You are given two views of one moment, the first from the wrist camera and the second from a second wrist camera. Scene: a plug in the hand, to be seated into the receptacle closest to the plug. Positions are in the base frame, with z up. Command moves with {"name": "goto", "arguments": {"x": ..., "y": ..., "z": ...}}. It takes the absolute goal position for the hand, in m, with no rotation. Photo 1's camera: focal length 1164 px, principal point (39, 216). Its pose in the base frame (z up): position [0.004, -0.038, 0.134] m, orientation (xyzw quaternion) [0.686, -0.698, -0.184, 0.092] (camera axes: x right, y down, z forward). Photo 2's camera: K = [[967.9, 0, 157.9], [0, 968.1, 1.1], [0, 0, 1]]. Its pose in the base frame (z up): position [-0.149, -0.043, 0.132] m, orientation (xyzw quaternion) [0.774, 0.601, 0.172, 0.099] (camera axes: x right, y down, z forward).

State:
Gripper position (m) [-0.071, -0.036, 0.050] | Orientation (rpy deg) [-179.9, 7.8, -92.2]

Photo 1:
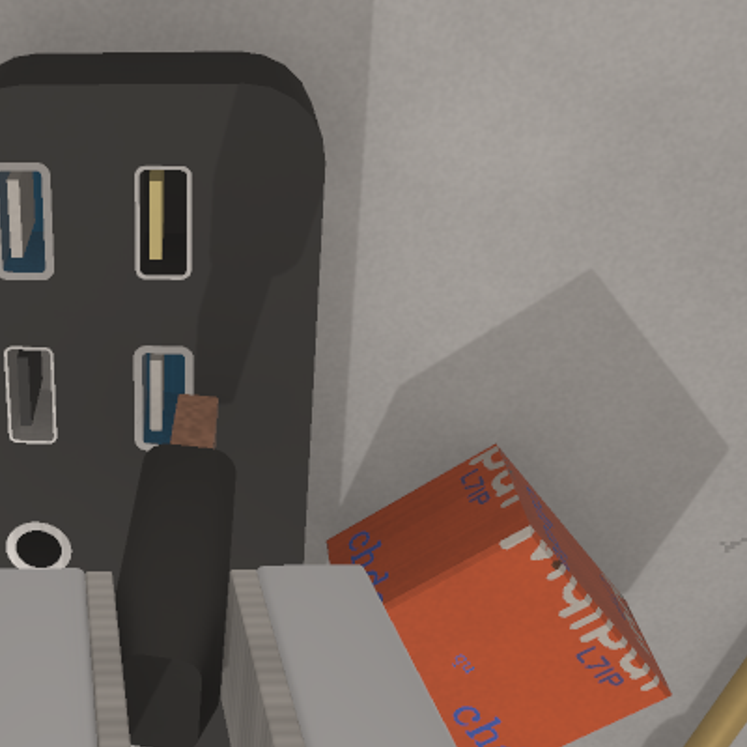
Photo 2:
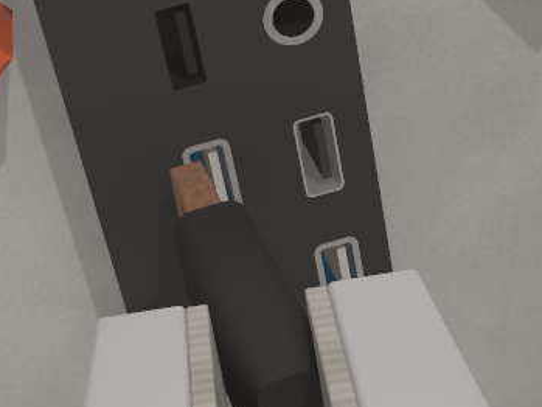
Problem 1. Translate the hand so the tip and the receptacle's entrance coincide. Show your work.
Now at [-0.071, -0.036, 0.050]
Move by [0.002, 0.004, -0.005]
x: -0.071 + 0.002 = -0.069
y: -0.036 + 0.004 = -0.032
z: 0.050 - 0.005 = 0.045
Answer: {"name": "goto", "arguments": {"x": -0.069, "y": -0.032, "z": 0.045}}

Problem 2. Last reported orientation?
[-179.9, 7.8, -92.2]
